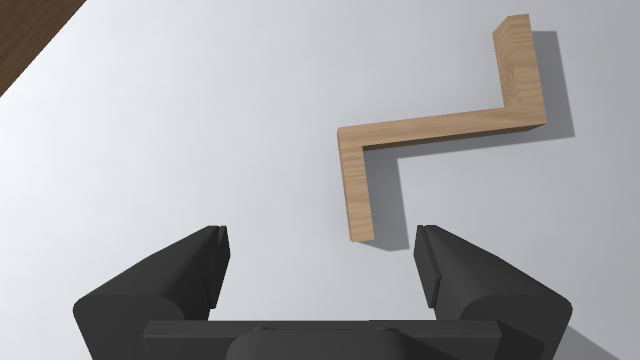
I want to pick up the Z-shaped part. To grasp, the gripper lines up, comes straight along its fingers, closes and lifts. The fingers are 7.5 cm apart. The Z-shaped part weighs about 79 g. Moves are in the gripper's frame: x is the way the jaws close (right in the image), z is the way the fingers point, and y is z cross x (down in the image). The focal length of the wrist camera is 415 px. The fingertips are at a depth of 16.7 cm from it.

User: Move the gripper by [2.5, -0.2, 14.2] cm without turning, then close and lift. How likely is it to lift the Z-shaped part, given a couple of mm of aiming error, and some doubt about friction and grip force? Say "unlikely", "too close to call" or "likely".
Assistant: unlikely

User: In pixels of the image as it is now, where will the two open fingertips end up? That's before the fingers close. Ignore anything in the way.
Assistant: [303, 109] and [411, 109]

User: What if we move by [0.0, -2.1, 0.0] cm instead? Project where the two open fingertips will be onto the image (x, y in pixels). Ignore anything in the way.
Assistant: [222, 196] and [421, 195]

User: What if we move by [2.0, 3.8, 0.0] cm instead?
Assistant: [282, 307] and [449, 307]

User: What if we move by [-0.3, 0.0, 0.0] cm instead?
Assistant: [221, 240] and [407, 239]

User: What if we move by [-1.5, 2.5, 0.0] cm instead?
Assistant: [200, 286] and [373, 285]

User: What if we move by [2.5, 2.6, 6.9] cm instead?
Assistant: [300, 201] and [429, 200]

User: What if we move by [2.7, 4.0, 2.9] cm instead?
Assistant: [301, 267] and [448, 266]

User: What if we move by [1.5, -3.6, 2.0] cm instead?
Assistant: [265, 139] and [452, 138]

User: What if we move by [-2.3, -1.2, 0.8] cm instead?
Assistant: [173, 203] and [358, 203]
